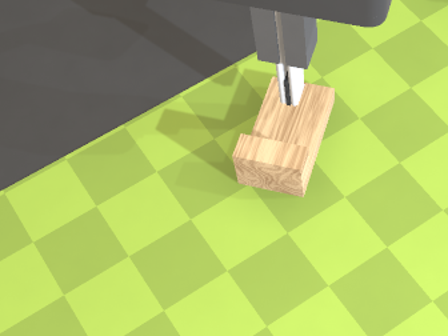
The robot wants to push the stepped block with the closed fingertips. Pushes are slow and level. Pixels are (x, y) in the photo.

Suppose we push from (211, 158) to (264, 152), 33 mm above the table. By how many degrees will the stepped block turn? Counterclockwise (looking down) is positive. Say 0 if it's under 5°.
21
